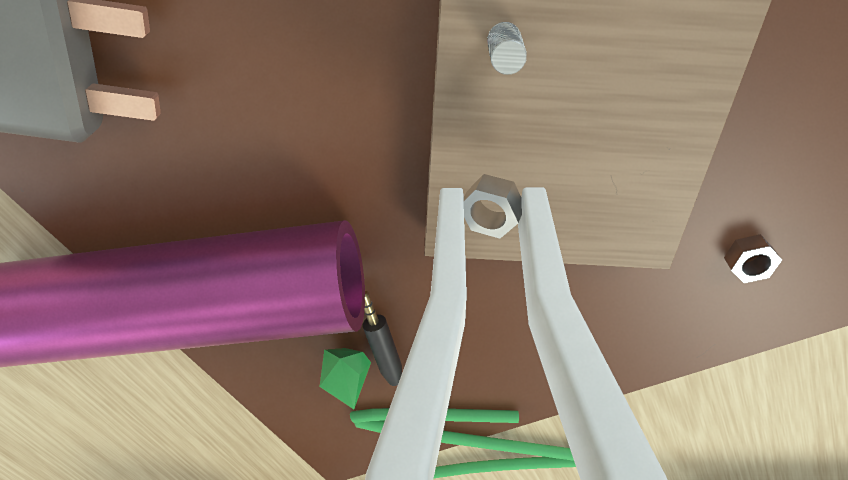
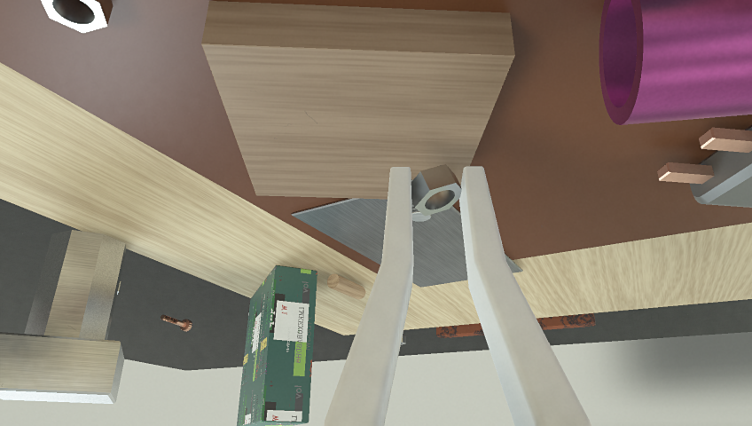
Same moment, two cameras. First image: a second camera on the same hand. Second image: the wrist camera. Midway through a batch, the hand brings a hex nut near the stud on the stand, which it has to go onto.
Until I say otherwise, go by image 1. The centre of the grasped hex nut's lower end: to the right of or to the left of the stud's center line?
Left
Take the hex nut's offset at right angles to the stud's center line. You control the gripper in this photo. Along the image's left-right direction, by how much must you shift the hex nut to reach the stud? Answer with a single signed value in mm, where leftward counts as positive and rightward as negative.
-8.5 mm
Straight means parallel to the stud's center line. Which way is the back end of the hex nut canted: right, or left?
It's canted left.
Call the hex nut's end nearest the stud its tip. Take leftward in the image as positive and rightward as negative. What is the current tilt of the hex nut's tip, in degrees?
-21.4°
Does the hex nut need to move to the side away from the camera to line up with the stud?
No
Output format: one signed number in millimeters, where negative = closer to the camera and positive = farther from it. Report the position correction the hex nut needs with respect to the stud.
-32.3
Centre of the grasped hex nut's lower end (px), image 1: (496, 197)
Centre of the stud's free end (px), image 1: (508, 57)
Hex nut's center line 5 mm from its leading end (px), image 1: (490, 210)
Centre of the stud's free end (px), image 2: (419, 217)
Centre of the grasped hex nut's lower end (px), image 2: (430, 180)
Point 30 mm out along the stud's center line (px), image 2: (422, 304)
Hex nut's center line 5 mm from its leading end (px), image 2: (437, 194)
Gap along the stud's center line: 3.7 mm
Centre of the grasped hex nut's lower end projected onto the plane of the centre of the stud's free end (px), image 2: (429, 169)
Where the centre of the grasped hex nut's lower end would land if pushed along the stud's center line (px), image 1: (495, 189)
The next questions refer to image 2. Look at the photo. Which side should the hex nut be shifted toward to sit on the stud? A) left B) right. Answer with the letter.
A
